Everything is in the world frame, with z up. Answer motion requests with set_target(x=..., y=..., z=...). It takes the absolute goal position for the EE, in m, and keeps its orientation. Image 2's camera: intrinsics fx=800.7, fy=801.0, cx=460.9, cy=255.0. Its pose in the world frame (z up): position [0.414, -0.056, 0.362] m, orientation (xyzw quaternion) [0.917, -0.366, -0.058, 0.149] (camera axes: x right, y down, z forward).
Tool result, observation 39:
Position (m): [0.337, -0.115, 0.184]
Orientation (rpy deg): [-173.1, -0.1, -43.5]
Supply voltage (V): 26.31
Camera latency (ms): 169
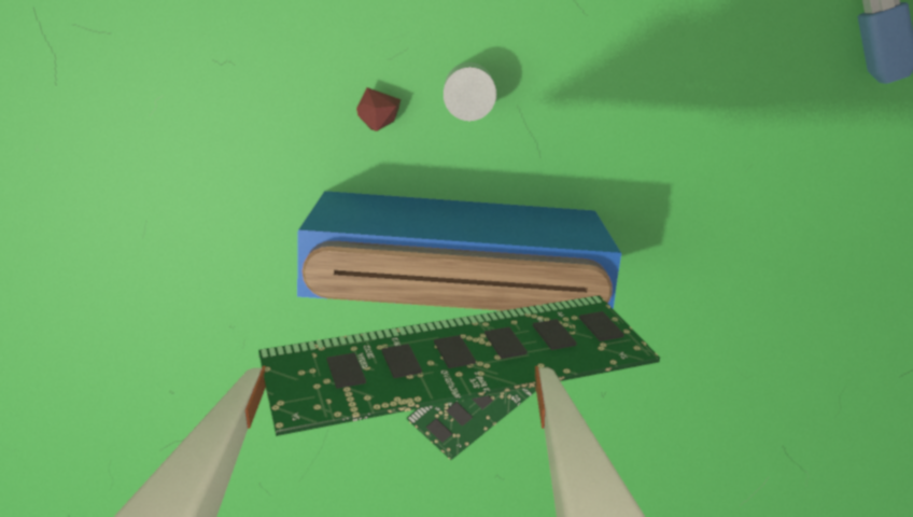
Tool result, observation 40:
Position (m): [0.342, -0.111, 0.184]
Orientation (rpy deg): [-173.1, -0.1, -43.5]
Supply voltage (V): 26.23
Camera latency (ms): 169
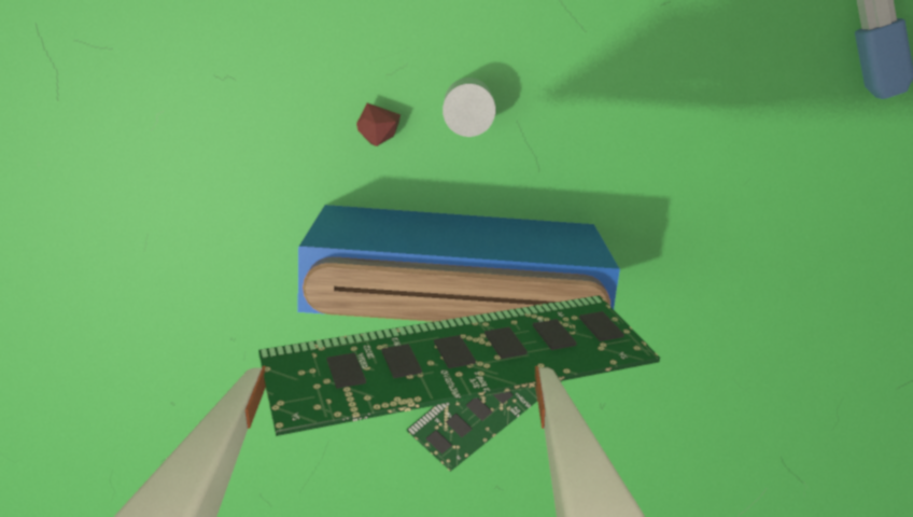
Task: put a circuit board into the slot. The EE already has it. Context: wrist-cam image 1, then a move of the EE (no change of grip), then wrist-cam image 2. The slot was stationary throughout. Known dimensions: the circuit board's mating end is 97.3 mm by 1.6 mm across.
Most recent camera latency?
169 ms

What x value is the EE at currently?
0.342 m

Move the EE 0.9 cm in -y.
set_target(x=0.342, y=-0.120, z=0.184)

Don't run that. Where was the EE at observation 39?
[0.337, -0.115, 0.184]
